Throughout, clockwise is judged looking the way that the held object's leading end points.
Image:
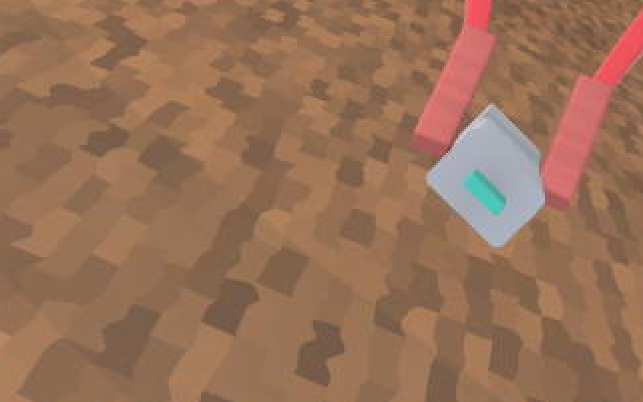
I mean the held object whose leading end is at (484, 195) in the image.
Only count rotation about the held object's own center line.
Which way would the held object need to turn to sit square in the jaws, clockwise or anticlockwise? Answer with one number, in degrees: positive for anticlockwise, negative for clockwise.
-21

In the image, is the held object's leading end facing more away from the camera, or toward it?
toward
